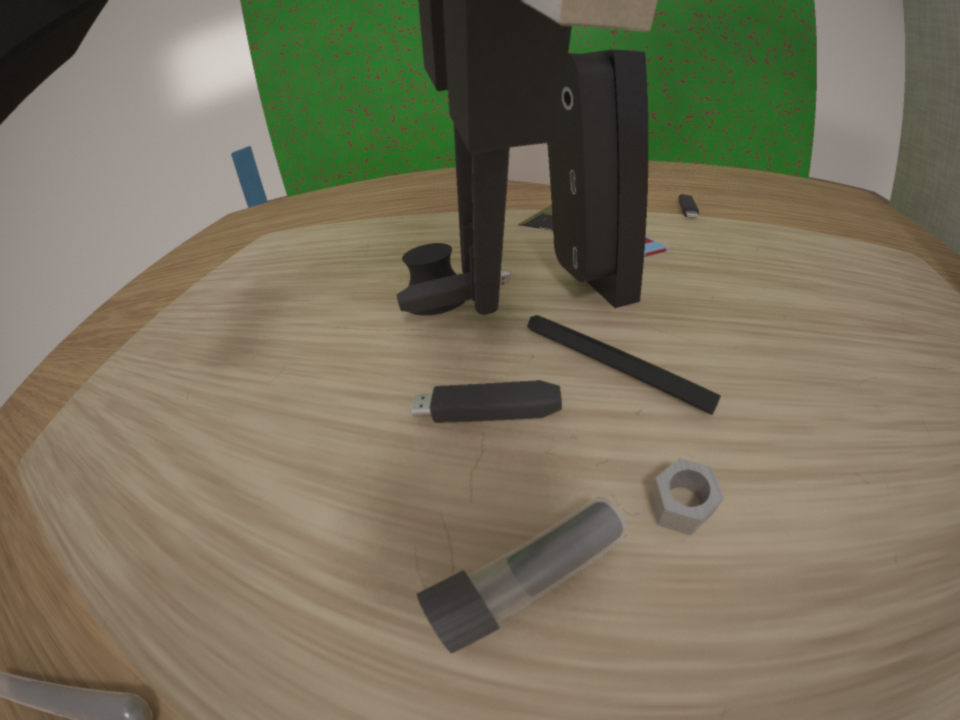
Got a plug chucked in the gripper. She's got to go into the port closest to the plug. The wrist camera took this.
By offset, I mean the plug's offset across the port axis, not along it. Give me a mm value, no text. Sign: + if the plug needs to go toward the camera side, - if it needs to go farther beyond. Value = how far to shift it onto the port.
10.5

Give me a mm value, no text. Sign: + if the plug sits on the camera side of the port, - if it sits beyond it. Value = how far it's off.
-10.5

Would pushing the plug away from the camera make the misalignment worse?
Yes

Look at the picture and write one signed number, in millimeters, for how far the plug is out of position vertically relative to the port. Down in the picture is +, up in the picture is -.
+1.8 mm

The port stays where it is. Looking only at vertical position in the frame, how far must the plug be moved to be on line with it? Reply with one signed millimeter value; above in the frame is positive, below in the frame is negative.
+1.8 mm

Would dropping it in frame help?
No
